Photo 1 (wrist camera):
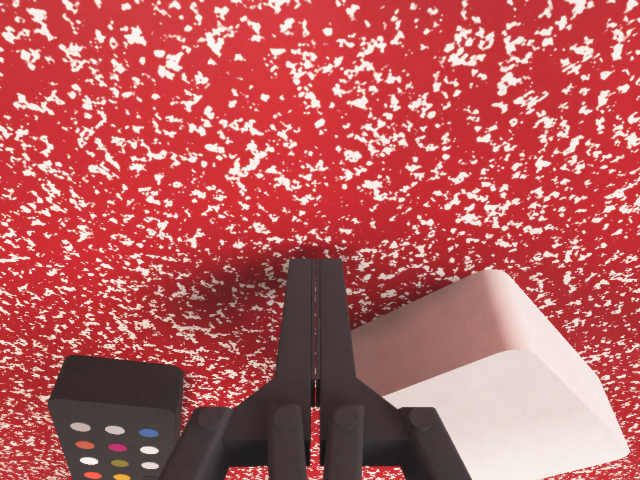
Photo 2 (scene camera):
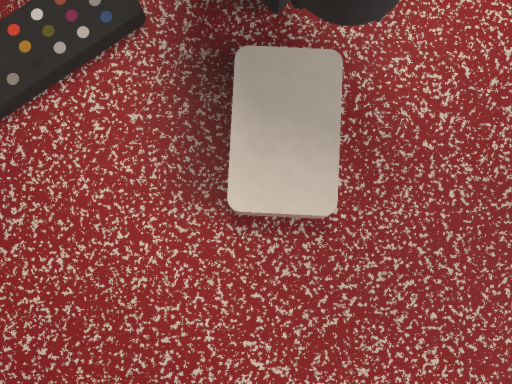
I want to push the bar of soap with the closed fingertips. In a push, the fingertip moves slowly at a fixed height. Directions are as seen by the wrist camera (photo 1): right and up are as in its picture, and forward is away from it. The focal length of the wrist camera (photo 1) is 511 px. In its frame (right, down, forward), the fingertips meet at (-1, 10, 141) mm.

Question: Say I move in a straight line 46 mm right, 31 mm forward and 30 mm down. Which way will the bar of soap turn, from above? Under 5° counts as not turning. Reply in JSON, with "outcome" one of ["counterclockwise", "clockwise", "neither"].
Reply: {"outcome": "neither"}

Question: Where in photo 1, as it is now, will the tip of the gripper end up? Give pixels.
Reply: (454, 358)

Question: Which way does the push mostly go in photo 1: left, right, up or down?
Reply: right

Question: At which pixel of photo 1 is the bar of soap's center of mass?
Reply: (487, 397)

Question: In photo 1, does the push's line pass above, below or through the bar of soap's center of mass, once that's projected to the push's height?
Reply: Through it
